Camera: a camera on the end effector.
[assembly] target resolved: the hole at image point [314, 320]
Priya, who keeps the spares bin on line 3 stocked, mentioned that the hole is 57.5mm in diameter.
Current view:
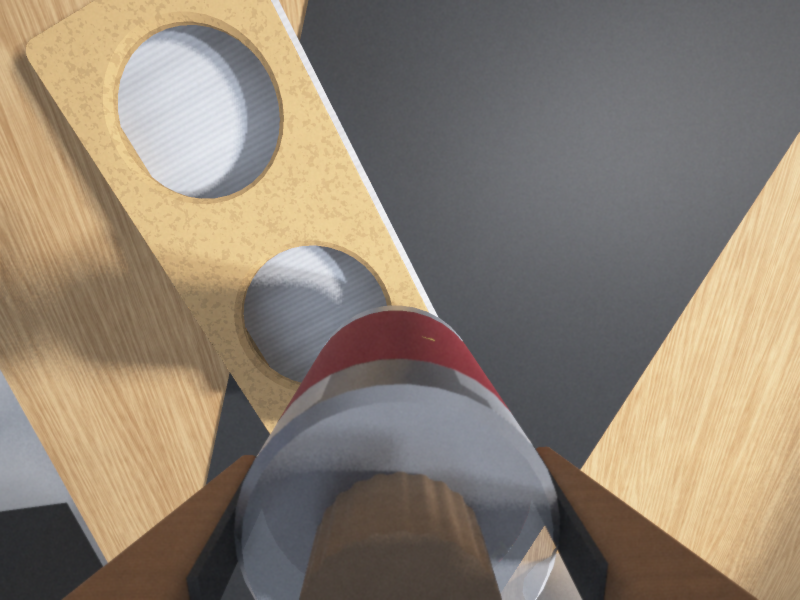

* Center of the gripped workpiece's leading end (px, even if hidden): (395, 381)
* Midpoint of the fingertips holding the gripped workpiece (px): (397, 468)
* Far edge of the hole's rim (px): (295, 386)
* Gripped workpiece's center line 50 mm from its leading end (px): (397, 468)
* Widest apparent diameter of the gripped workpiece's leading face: 145 px
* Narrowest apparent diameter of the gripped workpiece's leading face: 137 px
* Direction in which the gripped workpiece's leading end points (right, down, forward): [-0.02, -0.17, 0.99]
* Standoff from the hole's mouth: 18 mm
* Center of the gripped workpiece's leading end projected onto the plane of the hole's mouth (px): (394, 362)
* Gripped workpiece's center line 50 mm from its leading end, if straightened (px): (396, 475)

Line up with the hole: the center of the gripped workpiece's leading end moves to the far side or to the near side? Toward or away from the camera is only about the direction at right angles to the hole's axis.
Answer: Near side

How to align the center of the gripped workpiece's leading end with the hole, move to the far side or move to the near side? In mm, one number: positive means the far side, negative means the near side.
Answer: -7

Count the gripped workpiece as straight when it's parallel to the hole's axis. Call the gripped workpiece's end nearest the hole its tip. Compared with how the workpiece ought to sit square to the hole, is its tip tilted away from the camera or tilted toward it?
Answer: Away from the camera

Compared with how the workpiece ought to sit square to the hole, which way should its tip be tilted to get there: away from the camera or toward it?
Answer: Toward it
